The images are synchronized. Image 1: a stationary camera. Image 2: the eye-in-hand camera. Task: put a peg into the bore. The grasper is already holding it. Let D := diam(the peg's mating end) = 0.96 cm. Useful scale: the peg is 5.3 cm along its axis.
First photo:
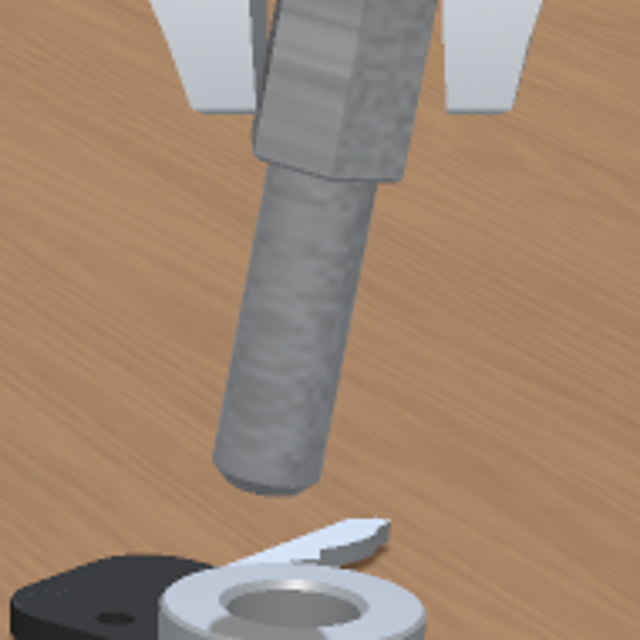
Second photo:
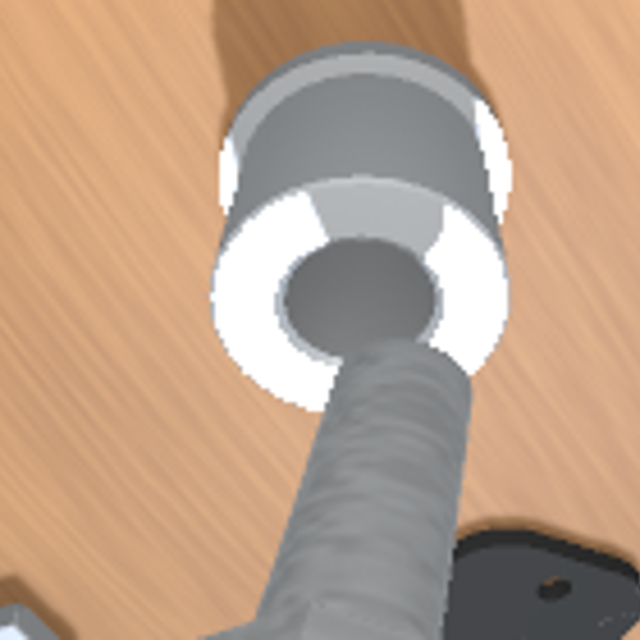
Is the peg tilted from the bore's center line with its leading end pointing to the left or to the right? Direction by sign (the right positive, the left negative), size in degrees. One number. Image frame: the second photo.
7
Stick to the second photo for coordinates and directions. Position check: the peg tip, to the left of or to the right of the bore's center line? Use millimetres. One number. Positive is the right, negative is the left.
3
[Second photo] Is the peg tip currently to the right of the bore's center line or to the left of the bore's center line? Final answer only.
right
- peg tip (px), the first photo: (263, 483)
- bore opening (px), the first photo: (293, 603)
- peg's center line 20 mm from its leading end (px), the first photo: (305, 263)
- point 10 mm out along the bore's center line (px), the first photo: (300, 493)
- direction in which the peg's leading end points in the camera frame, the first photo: [-0.20, 0.96, 0.20]
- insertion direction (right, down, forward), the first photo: [-0.07, 0.98, 0.20]
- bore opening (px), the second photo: (359, 306)
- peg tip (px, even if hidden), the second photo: (404, 381)
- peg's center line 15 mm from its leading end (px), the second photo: (374, 518)
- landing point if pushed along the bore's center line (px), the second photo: (402, 304)
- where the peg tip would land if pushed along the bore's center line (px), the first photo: (256, 600)
